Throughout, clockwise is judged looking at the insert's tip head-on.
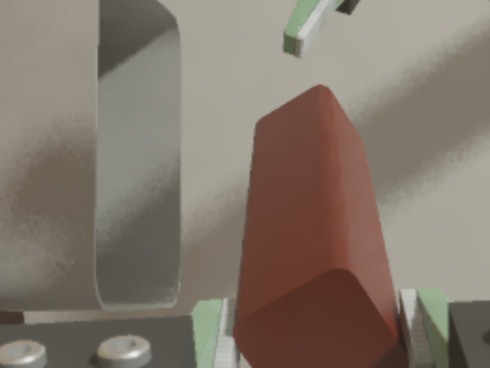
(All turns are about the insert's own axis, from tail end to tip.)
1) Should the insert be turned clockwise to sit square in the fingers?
No

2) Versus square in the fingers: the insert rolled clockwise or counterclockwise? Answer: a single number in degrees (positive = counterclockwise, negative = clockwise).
-28
